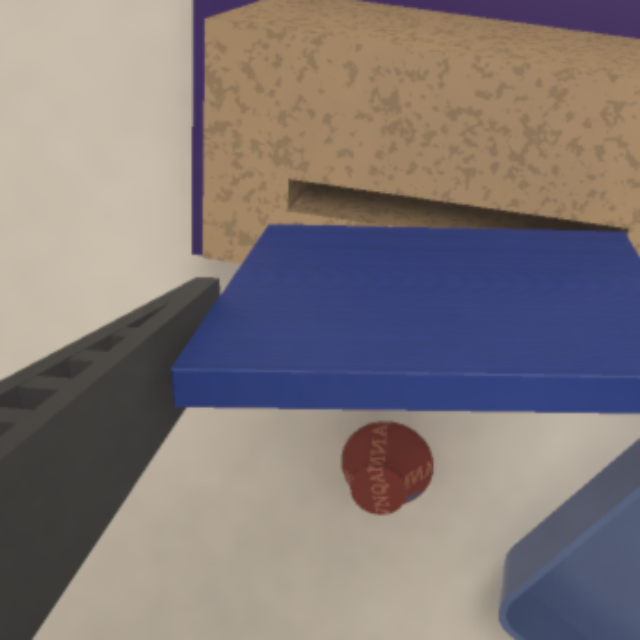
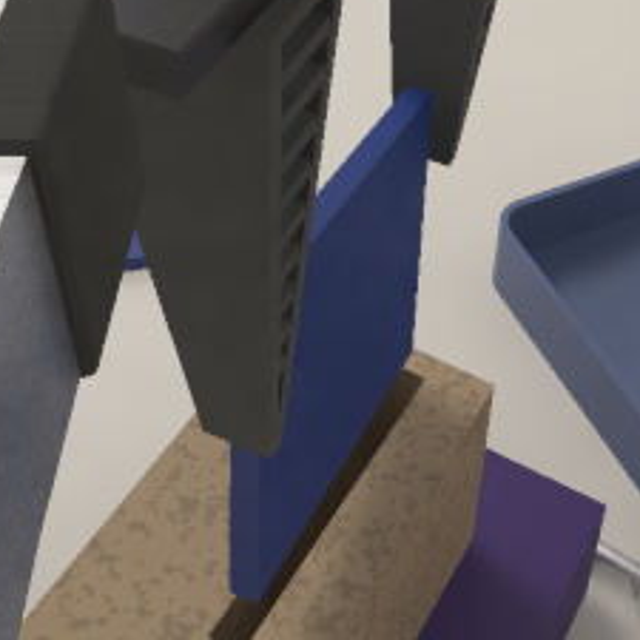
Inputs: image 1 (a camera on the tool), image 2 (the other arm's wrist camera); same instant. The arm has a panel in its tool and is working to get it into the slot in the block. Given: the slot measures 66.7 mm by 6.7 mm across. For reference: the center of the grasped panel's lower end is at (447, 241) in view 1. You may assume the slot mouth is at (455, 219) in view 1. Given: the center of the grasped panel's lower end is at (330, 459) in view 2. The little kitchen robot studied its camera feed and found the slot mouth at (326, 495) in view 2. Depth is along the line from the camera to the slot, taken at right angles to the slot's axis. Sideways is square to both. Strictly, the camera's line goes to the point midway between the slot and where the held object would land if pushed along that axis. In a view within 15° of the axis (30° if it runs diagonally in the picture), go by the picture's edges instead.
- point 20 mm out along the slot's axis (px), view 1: (441, 256)
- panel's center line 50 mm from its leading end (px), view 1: (444, 353)
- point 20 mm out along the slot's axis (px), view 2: (330, 427)
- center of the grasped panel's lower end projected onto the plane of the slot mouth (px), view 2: (328, 496)
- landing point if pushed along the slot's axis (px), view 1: (455, 221)
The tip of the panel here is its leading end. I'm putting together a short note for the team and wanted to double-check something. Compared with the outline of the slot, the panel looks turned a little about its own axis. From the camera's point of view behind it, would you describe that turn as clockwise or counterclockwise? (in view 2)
Counterclockwise
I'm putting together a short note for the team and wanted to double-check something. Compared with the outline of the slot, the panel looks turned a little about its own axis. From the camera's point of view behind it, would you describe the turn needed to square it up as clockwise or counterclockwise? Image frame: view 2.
Clockwise
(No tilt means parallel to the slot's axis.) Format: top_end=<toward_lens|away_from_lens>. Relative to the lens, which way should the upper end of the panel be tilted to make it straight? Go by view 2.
top_end=toward_lens
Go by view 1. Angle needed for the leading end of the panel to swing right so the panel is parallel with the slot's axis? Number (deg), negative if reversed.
6
